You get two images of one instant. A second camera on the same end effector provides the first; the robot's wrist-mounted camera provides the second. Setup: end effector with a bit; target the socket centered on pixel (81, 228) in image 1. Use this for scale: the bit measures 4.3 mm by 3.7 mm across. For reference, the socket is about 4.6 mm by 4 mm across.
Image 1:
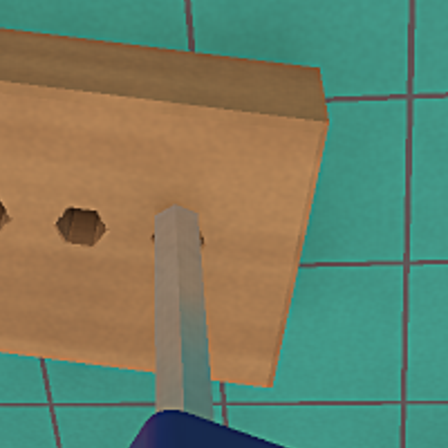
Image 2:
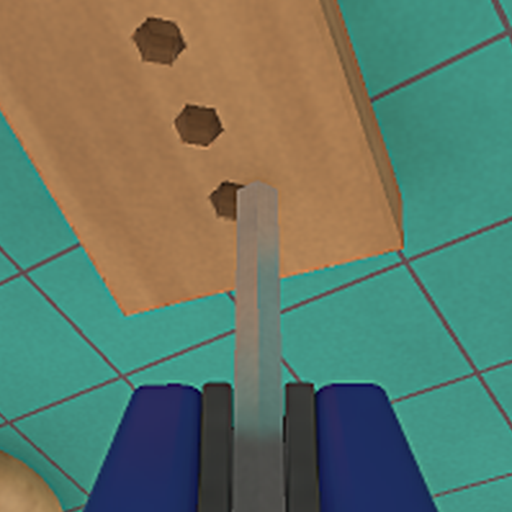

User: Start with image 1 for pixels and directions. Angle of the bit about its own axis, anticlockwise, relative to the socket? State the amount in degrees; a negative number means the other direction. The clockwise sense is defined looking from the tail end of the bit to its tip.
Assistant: -20
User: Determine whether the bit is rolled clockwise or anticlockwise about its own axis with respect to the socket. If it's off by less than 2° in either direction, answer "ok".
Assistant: Clockwise
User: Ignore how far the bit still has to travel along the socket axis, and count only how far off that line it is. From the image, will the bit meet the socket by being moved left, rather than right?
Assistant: Yes
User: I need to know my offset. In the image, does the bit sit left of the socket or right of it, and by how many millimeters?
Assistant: Right of it, 8.0 mm
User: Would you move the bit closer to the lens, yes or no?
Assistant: No
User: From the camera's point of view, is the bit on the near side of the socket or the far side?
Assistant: The near side.
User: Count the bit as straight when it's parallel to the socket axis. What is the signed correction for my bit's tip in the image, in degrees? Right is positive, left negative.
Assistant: 4°
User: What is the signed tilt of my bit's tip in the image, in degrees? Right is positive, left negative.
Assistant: -4°
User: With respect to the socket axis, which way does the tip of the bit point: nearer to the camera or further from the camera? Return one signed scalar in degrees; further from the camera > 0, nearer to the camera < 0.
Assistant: 3
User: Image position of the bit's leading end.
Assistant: [176, 223]
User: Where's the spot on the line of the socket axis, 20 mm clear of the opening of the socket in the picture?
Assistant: [35, 431]
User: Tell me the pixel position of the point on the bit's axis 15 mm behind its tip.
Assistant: [182, 362]
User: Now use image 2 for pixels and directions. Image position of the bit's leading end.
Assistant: [257, 197]
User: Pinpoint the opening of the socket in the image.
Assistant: [198, 127]
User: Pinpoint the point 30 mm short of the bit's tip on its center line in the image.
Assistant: [258, 458]
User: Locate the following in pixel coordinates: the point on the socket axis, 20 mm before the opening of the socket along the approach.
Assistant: [169, 272]
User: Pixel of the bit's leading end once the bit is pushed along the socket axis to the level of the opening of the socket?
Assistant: [258, 191]
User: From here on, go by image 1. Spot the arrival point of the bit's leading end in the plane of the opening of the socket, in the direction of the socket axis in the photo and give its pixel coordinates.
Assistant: [177, 215]
